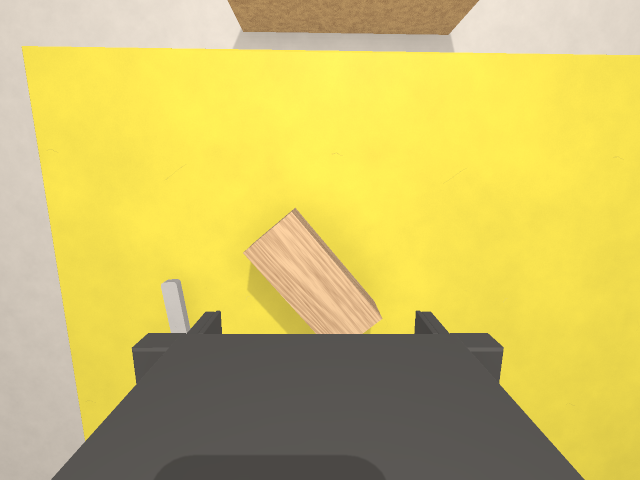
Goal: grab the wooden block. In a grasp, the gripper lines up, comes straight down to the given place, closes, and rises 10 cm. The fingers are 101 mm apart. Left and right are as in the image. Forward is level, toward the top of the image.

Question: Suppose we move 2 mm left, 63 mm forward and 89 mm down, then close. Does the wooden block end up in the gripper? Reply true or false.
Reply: false
